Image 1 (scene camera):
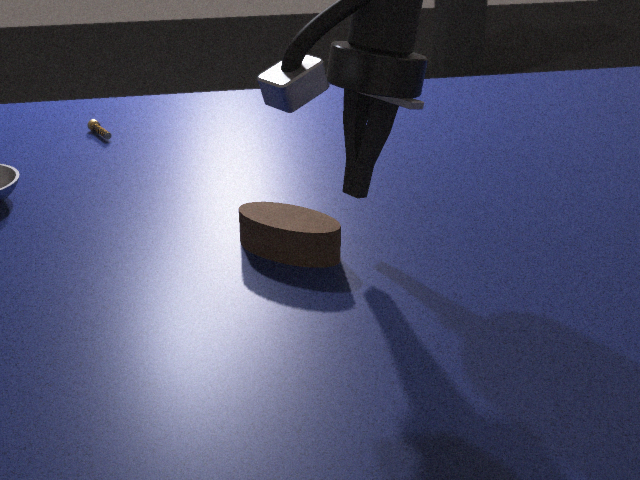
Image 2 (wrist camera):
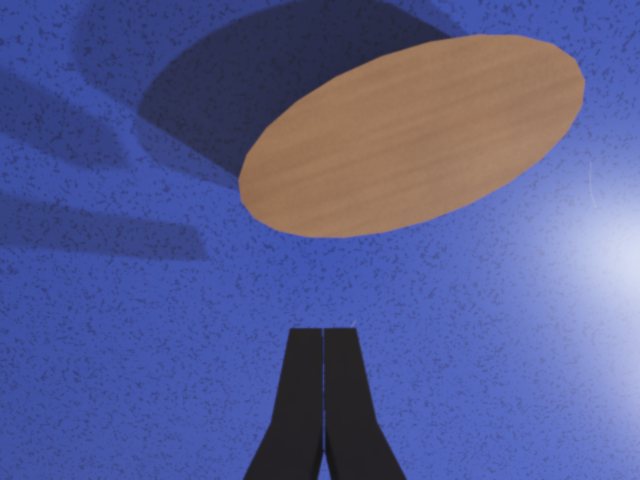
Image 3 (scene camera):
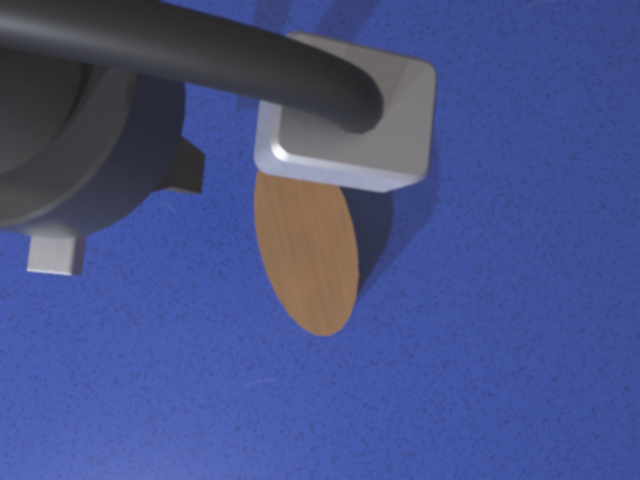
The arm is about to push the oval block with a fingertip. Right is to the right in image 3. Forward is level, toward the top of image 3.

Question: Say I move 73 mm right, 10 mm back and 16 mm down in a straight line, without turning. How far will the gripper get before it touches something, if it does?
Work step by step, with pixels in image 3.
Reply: Path of the gripper's tip: [191, 173] to [356, 201]
Height above the table: 41 mm to 25 mm
After 47 mm, a finger hits the oval block at [285, 191].
Answer: About 47 mm
